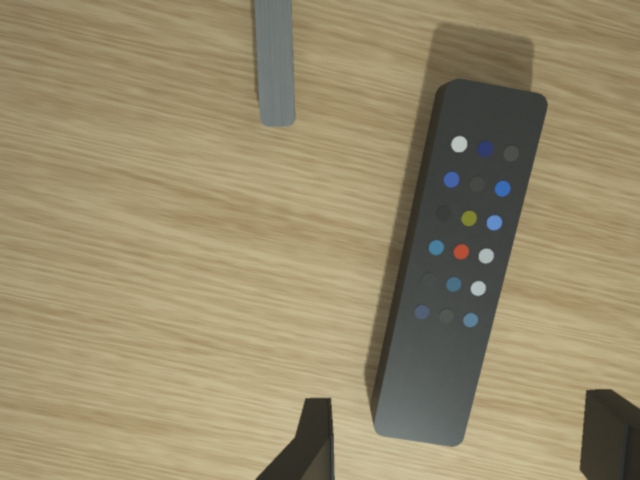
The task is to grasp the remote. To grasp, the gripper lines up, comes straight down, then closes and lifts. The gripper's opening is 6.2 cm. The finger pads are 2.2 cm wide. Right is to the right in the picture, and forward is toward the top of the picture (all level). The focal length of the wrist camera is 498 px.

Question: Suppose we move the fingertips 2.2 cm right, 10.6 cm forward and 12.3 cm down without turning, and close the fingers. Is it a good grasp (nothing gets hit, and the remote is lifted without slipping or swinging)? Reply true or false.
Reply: false

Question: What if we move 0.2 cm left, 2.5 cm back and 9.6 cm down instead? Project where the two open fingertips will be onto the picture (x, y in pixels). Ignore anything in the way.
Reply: (319, 364) and (458, 360)

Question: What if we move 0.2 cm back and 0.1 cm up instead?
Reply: (332, 447) and (582, 439)

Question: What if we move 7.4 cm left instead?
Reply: (30, 440) and (283, 432)

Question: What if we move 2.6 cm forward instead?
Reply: (332, 339) and (593, 332)
